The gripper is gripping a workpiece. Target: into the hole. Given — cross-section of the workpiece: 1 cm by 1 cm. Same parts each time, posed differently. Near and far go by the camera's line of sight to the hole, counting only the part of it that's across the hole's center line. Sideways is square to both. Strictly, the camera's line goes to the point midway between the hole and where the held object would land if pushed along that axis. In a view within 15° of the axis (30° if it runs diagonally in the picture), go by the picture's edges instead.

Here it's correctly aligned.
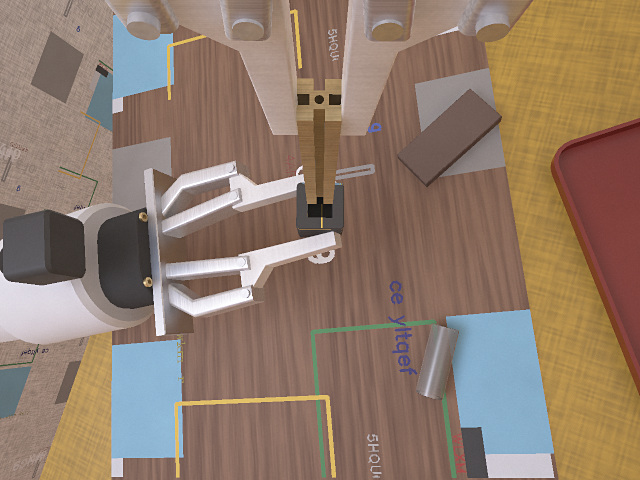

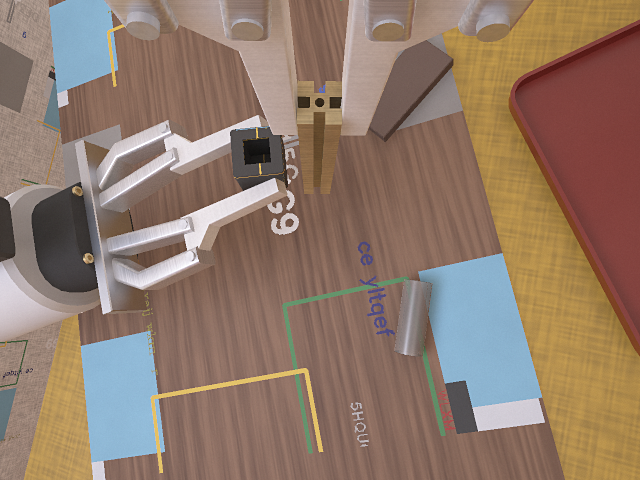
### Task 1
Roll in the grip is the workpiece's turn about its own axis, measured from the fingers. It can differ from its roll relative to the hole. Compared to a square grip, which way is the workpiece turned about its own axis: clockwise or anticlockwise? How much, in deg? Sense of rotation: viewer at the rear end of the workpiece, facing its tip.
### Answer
0°

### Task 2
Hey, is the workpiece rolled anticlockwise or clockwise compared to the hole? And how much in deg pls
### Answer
Clockwise, 6°

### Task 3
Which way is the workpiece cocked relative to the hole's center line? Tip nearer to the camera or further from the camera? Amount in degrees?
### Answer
Further, 4°

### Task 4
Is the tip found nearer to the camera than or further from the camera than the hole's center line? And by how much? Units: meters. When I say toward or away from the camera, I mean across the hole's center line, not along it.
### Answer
Nearer, 0.021 m

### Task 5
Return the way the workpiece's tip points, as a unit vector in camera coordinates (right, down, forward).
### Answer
[-0.01, 0.10, 1.00]

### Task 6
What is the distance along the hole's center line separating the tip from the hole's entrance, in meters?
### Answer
0.007 m

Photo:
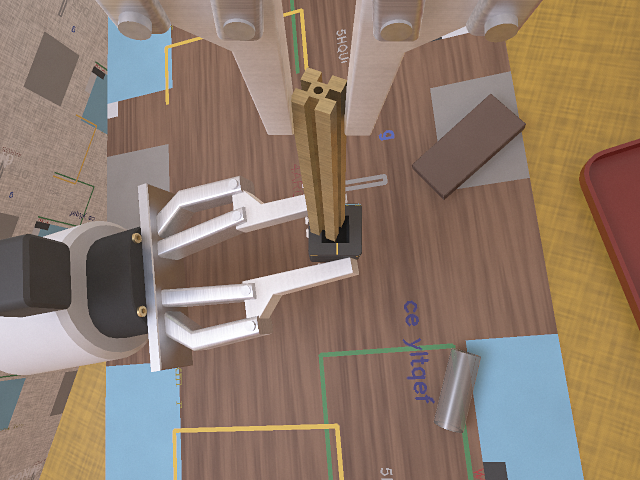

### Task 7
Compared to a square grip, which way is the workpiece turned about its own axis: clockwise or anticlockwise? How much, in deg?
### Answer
Clockwise, 23°

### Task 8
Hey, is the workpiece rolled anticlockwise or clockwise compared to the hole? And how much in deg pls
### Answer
Clockwise, 23°

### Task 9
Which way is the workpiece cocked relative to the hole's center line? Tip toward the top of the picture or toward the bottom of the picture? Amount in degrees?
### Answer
Down, 12°

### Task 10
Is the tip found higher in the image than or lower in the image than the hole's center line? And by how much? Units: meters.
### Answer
Higher, 0.001 m

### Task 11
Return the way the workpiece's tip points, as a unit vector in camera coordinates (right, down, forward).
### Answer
[0.04, 0.36, 0.93]

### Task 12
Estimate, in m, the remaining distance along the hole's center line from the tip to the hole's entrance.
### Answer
Unclear when looking along the axis: probably 0.000 to 0.018 m. A side view would help.

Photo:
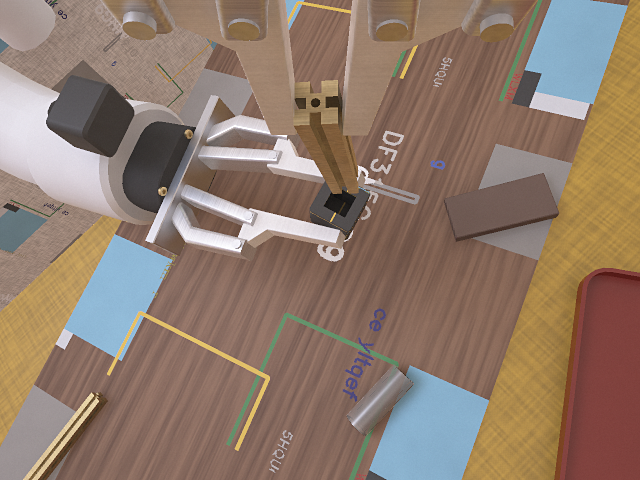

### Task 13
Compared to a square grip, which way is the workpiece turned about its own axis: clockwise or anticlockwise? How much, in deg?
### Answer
0°

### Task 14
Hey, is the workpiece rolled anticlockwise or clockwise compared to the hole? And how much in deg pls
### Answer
Anticlockwise, 29°

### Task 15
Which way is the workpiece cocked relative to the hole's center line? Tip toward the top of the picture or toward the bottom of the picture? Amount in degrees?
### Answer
Up, 3°

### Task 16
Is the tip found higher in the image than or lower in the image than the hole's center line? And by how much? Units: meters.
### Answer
Higher, 0.002 m

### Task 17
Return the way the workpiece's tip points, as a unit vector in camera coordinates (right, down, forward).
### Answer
[0.14, 0.10, 0.99]

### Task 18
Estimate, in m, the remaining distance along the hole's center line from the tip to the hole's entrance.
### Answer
Unclear when looking along the axis: probably 0.021 to 0.042 m. A side view would help.

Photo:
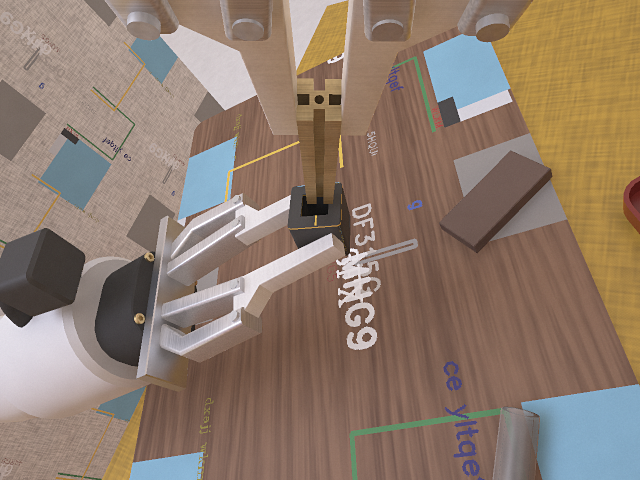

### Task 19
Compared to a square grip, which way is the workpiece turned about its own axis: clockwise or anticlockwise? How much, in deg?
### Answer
0°

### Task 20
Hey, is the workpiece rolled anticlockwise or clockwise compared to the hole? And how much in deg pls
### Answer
0°

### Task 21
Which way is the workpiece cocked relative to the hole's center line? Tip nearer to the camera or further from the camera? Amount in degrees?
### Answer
Further, 26°

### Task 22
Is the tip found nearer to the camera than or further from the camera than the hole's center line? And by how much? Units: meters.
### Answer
Further, 0.003 m

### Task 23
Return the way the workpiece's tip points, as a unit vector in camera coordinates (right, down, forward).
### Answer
[0.00, 0.16, 0.99]

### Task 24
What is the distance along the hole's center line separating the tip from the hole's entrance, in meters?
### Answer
0.003 m

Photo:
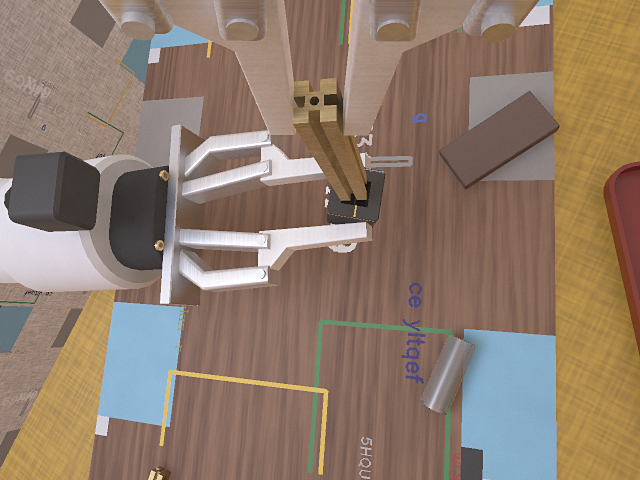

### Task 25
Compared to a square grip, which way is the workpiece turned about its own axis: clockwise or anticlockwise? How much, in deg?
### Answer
0°

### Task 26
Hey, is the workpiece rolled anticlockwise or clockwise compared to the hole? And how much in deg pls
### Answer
Anticlockwise, 9°

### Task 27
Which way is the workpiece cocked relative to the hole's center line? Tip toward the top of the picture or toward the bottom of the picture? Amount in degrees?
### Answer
Down, 1°

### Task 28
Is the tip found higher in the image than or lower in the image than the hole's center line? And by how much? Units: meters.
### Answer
0.000 m

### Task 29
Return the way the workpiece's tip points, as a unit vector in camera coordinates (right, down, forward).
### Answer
[0.18, 0.14, 0.97]

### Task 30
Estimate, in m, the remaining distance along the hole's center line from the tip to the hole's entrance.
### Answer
Unclear when looking along the axis: probably 0.001 to 0.021 m. A side view would help.

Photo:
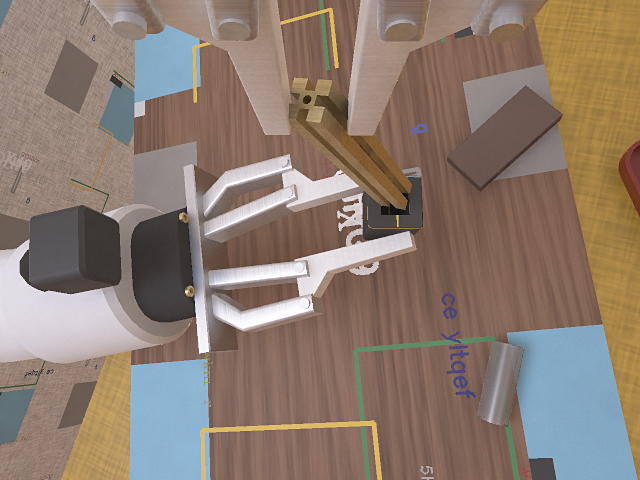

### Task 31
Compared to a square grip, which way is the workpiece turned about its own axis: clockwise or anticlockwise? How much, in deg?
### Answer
Clockwise, 17°

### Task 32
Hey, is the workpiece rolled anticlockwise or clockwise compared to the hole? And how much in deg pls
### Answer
Clockwise, 17°

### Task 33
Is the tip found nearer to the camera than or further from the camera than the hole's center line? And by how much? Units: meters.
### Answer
Further, 0.001 m

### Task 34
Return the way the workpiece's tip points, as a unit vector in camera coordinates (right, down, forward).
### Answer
[0.40, 0.19, 0.90]

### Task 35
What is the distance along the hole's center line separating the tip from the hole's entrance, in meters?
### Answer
0.003 m

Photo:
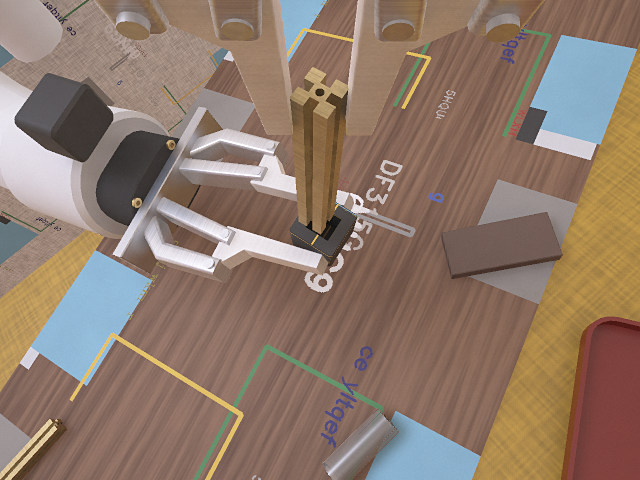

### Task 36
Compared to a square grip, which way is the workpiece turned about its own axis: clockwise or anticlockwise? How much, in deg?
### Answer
Clockwise, 31°

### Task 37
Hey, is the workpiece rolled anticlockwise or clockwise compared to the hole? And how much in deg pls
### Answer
Anticlockwise, 1°

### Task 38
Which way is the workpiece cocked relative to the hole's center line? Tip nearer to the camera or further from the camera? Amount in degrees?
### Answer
Nearer, 5°

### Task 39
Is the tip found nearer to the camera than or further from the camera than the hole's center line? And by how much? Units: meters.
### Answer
Nearer, 0.001 m

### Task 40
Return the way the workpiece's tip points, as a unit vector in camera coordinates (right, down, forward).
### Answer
[-0.02, 0.31, 0.95]

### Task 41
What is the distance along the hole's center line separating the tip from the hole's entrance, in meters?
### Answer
0.011 m
